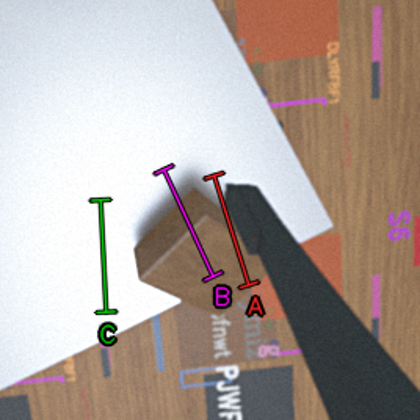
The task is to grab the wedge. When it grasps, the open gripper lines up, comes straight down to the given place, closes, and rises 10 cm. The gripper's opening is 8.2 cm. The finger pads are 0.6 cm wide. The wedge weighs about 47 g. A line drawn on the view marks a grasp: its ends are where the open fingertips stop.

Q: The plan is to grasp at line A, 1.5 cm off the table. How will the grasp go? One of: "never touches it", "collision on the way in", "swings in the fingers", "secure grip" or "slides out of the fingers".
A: slides out of the fingers
